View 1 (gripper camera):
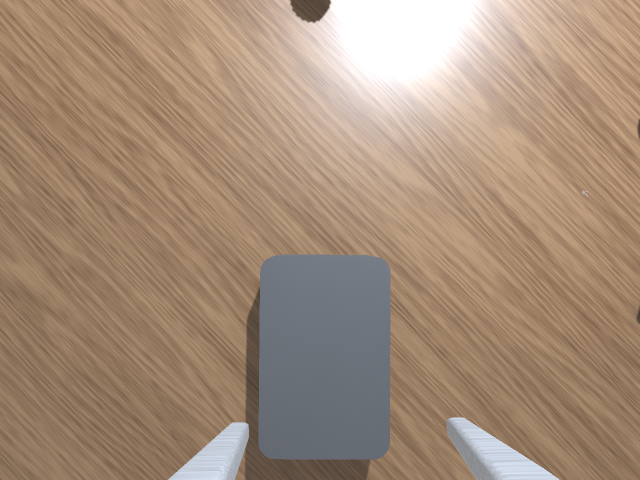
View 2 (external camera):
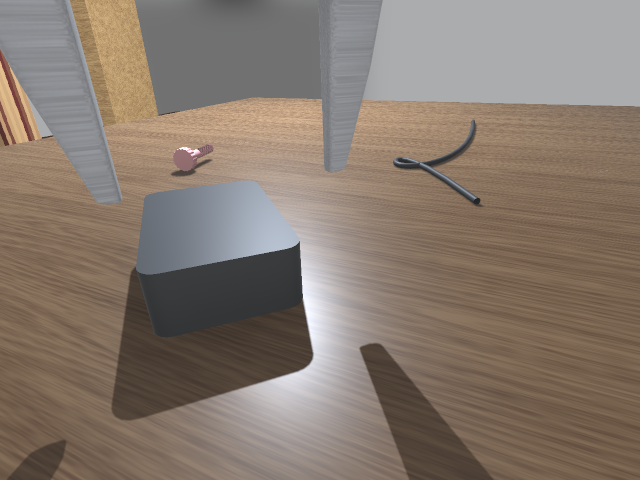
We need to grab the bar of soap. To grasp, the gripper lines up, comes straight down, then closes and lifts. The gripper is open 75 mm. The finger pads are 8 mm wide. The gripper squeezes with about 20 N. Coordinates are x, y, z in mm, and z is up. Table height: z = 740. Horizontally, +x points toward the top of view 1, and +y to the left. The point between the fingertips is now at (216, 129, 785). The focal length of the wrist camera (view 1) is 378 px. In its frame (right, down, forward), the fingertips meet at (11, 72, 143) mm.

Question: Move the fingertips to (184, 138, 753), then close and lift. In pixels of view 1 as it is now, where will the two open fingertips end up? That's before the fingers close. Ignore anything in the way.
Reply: (240, 467) and (403, 463)

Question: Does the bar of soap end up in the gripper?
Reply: No
